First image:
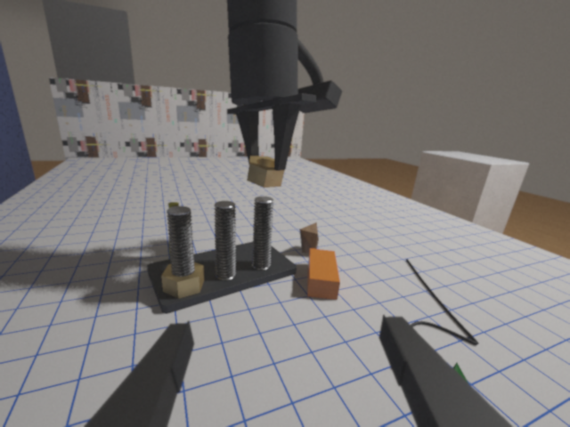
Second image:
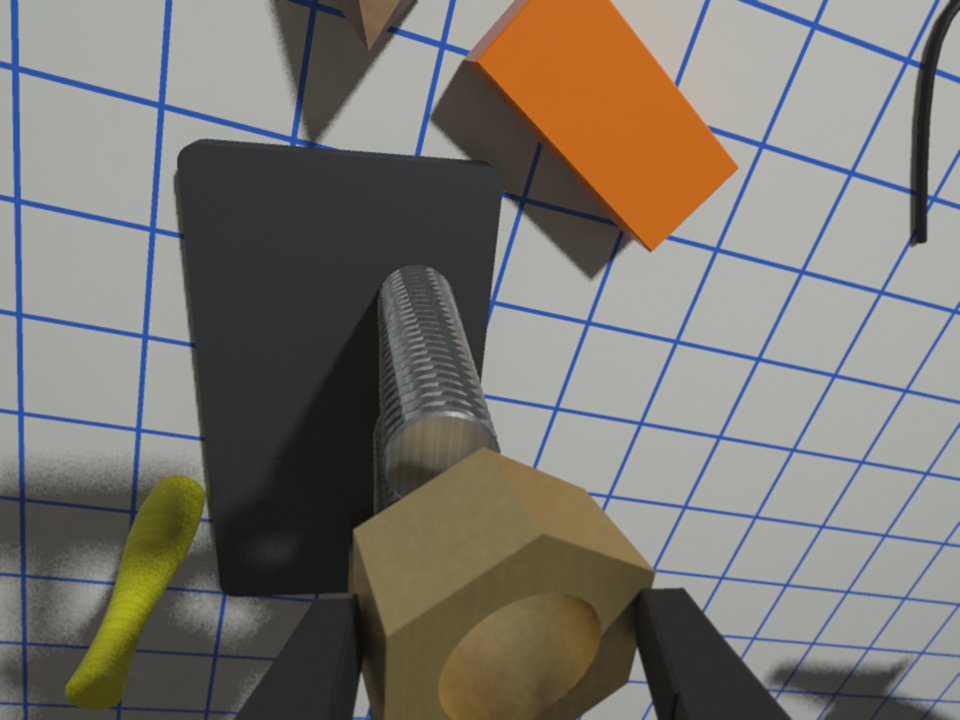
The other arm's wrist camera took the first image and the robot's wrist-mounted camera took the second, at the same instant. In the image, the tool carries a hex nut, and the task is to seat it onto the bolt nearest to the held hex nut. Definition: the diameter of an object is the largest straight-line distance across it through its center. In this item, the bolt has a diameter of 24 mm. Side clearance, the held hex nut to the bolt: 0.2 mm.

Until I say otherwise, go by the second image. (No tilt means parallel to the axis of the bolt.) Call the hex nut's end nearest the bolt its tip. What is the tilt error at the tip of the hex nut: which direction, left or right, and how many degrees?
Left, 13°

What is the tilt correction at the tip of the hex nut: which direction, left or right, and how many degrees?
Right, 13°

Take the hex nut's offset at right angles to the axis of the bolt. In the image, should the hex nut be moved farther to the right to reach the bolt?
No

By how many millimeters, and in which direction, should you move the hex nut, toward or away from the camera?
3.1 mm toward the camera
